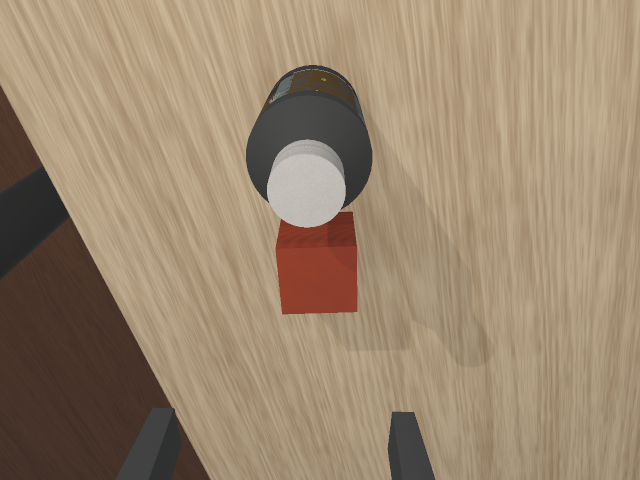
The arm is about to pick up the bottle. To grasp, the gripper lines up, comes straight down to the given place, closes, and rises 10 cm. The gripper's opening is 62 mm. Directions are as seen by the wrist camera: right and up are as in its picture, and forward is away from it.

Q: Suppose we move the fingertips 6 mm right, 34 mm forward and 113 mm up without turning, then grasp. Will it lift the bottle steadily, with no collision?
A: No.

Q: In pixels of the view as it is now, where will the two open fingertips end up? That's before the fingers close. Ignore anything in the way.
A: (222, 82) and (391, 85)

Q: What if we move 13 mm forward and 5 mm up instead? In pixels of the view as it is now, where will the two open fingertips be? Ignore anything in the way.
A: (190, 395) and (383, 398)

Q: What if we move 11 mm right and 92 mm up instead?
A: (217, 115) and (428, 118)

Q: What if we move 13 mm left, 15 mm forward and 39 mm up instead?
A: (151, 289) and (341, 292)

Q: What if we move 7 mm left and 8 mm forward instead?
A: (163, 417) and (362, 420)

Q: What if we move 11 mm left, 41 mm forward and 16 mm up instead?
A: (180, 341) and (344, 344)

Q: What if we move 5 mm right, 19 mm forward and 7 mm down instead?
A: (209, 427) and (395, 430)

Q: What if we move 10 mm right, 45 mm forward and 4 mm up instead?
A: (237, 372) and (397, 375)
